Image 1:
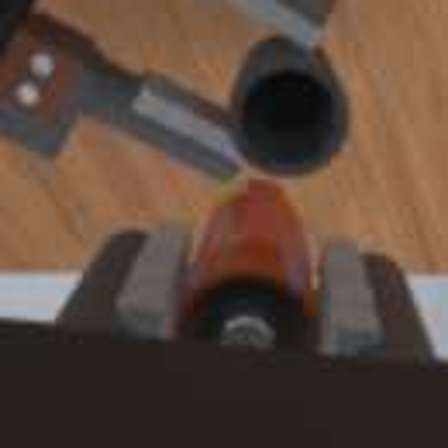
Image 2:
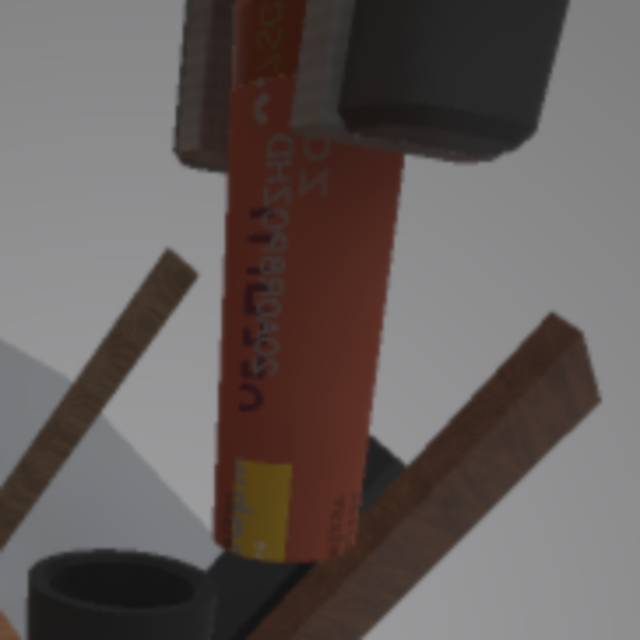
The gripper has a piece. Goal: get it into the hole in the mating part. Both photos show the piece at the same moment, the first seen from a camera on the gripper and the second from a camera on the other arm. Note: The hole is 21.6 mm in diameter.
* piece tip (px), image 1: (256, 223)
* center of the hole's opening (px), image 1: (288, 118)
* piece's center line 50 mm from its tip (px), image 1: (250, 295)
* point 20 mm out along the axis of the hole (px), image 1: (288, 137)
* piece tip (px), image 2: (282, 540)
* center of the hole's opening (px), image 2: (123, 578)
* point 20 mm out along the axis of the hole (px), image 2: (133, 438)
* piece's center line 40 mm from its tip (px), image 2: (308, 234)
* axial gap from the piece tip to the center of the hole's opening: 6.1 mm
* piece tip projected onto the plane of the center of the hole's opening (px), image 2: (275, 579)
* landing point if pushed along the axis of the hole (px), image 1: (257, 215)

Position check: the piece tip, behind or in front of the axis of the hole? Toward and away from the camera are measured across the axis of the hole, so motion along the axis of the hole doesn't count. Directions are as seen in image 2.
behind

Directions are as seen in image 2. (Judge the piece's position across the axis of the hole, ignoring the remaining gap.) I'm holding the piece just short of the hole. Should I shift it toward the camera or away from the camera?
I should shift it toward the camera.

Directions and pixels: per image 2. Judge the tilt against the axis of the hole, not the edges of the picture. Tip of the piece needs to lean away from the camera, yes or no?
No

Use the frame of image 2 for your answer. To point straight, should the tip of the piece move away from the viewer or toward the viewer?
toward

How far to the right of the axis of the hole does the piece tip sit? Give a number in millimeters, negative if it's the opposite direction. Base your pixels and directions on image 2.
22.8

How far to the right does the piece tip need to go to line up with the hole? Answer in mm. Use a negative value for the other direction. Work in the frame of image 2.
-22.8
